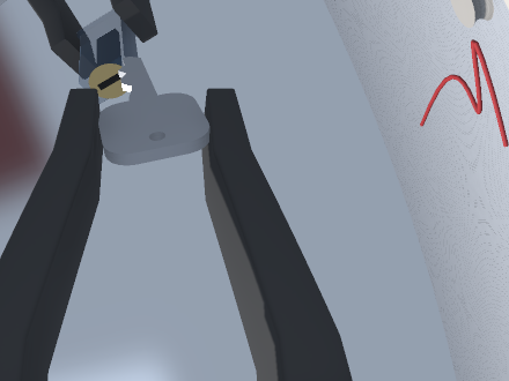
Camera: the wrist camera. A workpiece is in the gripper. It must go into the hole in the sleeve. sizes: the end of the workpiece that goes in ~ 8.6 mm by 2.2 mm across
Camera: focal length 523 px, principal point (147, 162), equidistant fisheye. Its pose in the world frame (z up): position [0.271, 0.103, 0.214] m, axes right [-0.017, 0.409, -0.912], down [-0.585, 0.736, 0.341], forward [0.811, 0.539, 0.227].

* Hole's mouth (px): (109, 81)
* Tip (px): (126, 60)
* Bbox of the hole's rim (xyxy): [96, 72, 123, 90]
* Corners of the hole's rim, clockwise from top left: (96, 85), (118, 72), (123, 77), (101, 90)
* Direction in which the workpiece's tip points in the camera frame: [-0.17, -0.54, 0.83]
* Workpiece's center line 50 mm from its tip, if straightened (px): (137, 164)
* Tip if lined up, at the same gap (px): (110, 87)
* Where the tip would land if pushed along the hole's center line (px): (126, 54)
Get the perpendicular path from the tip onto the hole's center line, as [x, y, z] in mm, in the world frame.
[0.9, 7.2, 9.6]
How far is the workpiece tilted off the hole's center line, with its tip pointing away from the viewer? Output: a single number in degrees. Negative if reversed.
9.7
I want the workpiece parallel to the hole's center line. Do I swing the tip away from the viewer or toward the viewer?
Toward
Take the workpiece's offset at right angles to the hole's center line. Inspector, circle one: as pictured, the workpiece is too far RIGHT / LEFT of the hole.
Right
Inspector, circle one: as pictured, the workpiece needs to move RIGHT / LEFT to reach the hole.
Left
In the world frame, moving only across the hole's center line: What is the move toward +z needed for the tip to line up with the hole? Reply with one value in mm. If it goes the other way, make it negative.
10
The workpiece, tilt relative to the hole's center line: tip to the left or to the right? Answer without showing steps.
Left
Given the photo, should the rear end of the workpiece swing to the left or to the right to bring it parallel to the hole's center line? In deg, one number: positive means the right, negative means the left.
-5.5
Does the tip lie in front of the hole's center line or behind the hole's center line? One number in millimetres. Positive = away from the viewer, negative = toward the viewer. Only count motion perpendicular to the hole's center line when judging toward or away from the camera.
-10
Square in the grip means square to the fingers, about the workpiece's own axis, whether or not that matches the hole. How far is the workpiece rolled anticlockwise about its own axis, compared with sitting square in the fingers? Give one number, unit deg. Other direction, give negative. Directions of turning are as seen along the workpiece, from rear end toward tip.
7.2
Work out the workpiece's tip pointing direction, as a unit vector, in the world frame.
[0.99, -0.02, 0.16]
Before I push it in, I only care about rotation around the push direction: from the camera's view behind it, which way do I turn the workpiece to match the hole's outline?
Counterclockwise
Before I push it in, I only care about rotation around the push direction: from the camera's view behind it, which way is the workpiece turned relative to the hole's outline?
Clockwise
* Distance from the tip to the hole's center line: 12 mm
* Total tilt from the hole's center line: 11.2°
